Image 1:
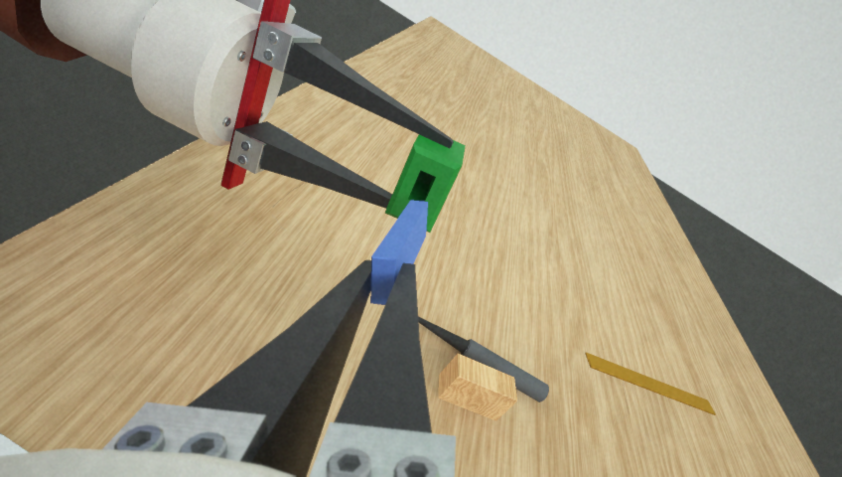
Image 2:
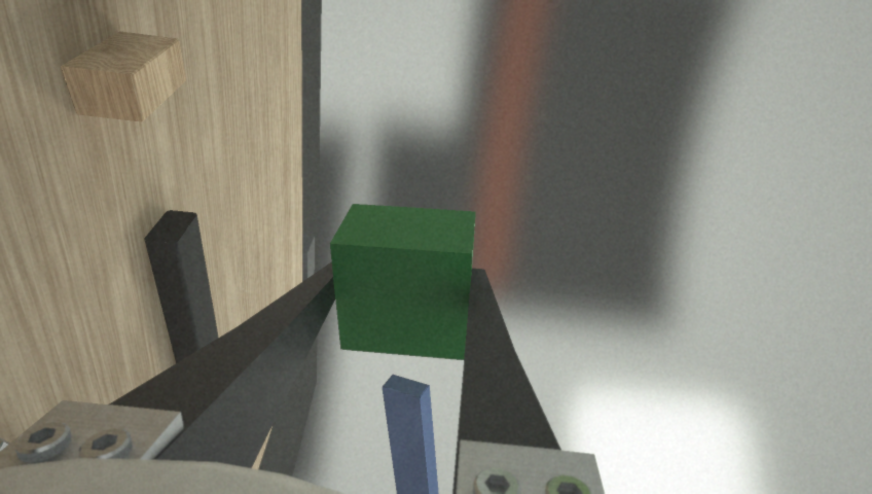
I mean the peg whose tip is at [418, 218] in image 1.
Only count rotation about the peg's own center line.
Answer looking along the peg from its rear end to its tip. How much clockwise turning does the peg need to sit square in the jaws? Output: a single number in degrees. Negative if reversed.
0
